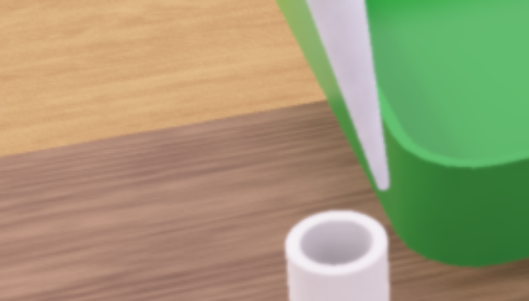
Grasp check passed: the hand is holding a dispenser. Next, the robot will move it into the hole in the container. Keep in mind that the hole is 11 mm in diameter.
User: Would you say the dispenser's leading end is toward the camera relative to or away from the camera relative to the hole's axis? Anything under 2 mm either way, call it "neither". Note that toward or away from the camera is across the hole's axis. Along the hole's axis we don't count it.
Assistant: Away

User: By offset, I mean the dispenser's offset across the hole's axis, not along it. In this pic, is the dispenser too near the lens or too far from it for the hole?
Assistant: Too far

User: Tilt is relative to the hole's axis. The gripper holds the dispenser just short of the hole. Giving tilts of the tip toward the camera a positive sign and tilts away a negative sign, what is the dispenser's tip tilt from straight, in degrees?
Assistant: -16°

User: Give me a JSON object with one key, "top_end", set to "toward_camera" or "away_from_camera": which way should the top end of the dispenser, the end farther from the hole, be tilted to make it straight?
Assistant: {"top_end": "away_from_camera"}

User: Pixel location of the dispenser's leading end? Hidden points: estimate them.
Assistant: (383, 185)

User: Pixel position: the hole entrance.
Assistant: (336, 242)

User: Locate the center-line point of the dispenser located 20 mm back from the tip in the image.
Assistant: (362, 103)

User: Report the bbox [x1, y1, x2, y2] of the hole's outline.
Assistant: [298, 219, 374, 266]

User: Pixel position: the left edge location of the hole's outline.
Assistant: (298, 244)

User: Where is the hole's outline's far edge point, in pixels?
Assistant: (335, 219)

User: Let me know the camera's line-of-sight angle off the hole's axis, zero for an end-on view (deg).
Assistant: 51°
